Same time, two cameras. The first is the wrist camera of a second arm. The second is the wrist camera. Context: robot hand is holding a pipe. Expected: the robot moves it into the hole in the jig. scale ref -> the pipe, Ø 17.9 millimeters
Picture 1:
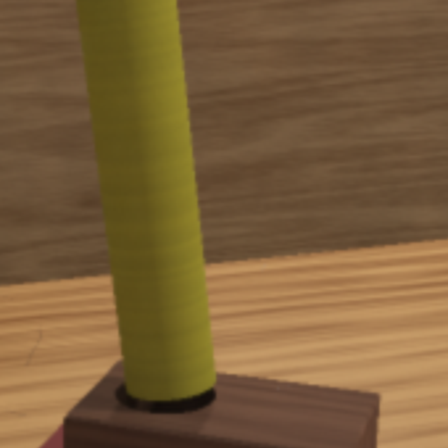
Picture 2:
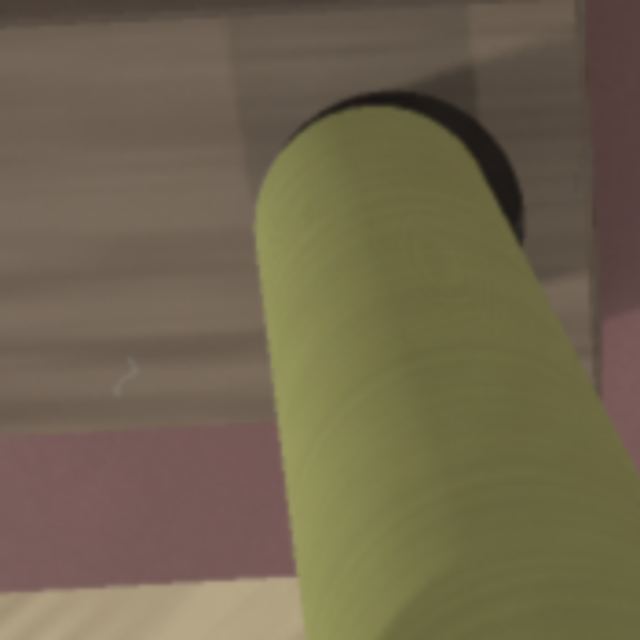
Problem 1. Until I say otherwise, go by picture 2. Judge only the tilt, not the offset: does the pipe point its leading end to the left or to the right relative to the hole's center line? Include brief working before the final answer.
Leading end at (373, 223)
50 mm back along its center line: (425, 388)
If it were straight, that would be at (317, 401)
The difference has a component of 108.0 px to the right
At about 16.66 px/mm, that's 108.0 / 16.66 = 6.5 mm
Its tail end leans asin(6.5 / 50) = 7° that way, so its leading end points to the left
So: Left
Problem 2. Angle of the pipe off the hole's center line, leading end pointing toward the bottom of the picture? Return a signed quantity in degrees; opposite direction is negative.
1
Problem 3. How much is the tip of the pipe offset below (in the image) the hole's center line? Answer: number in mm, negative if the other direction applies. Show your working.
Leading end at (373, 223), hole at (392, 221)
Gap along the axis ≈ 2.5 mm
Pushed straight in, it lands at (376, 216)
Its miss has a component of 4.9 px toward the top of the picture
Scale that way ≈ 12.89 px/mm
Offset = 4.9 / 12.89 = 0.4 mm
So: -0.4
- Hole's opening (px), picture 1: (165, 393)
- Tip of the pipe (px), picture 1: (171, 383)
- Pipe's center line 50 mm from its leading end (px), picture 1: (141, 134)
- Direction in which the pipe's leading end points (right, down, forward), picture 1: [0.15, 0.93, 0.33]
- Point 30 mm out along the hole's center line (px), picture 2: (365, 316)
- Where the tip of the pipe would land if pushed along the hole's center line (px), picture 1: (170, 395)
